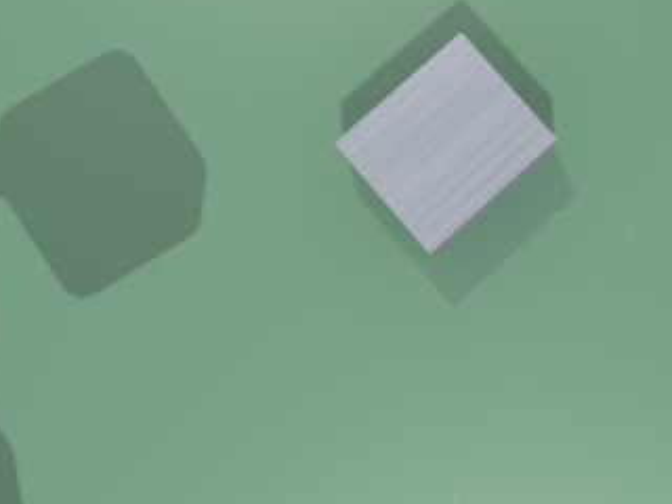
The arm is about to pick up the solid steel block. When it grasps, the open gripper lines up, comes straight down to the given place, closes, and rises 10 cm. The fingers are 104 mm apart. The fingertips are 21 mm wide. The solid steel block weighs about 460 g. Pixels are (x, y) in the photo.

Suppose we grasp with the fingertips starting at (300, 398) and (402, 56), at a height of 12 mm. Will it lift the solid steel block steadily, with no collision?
No
